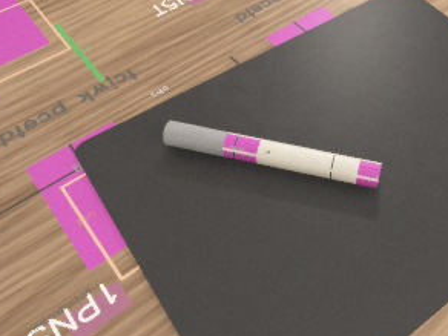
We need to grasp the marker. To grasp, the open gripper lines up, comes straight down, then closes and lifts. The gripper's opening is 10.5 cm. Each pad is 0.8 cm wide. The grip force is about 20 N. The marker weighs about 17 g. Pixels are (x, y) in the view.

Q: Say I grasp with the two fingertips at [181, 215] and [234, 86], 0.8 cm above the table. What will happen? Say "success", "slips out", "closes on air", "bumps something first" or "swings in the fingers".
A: success
